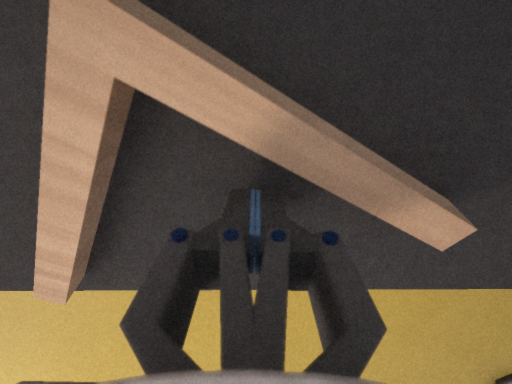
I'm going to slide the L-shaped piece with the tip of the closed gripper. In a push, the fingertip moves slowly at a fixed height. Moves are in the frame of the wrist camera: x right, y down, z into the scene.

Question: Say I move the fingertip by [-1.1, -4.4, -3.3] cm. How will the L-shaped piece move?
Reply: It slides, and turns counterclockwise by about 25° (seen from above).

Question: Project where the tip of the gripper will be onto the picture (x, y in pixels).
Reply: [214, 55]

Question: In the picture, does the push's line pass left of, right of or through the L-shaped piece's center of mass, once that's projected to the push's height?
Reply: Right of it
